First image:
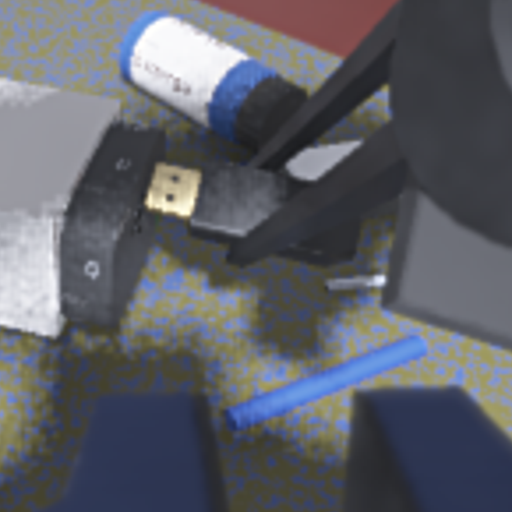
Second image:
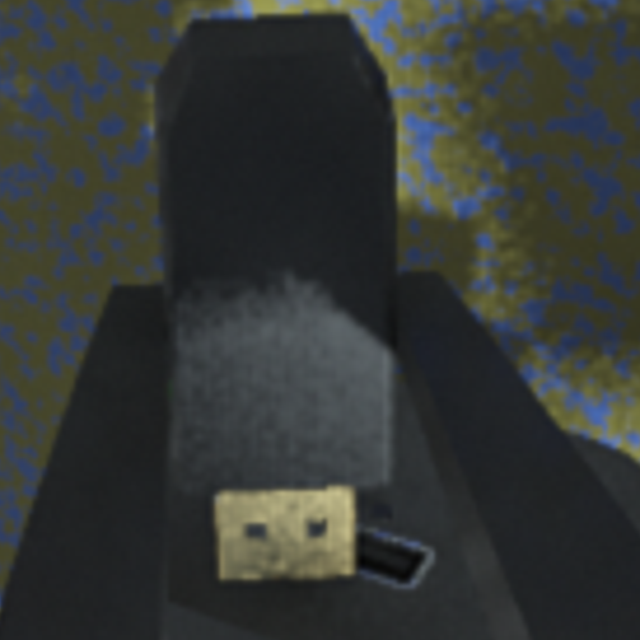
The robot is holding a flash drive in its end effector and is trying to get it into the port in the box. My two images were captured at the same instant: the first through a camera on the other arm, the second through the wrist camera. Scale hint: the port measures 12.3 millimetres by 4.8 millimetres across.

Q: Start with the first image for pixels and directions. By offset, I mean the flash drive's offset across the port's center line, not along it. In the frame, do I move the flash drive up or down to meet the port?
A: down
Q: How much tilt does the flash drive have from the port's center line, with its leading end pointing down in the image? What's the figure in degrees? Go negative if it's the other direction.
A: -1.4
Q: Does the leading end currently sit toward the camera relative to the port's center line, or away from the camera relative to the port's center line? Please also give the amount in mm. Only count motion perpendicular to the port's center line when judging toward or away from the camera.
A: 1 mm toward
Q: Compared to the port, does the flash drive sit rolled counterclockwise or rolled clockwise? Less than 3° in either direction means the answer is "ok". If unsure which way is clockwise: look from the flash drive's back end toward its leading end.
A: counterclockwise
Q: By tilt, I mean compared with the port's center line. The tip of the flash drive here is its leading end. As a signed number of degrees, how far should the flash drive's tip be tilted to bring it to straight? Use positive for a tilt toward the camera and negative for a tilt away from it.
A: -2.3°
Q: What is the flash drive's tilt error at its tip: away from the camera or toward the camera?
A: The tip is off by 2.3° toward the camera.
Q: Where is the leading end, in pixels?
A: (151, 187)
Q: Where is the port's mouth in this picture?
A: (139, 214)
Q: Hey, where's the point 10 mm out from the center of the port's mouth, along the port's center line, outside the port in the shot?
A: (177, 222)
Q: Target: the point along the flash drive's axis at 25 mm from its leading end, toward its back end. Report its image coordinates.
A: (247, 208)
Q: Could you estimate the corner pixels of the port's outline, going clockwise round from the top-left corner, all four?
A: (145, 192), (145, 207), (132, 236), (133, 221)
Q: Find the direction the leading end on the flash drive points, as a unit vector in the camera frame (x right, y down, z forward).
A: [-0.96, -0.23, 0.19]
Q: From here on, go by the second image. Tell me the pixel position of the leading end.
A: (285, 562)
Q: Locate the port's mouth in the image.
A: (357, 548)
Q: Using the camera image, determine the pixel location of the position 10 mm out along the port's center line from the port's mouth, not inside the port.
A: (356, 464)
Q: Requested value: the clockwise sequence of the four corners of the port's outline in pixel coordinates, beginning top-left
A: (309, 512), (430, 553), (408, 586), (285, 543)
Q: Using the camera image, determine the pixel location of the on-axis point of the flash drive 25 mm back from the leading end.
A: (279, 332)
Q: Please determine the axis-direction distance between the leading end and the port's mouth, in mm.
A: 2
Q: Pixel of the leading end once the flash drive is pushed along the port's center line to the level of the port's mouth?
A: (286, 577)
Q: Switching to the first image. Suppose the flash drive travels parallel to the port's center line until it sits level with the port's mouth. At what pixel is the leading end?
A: (144, 185)
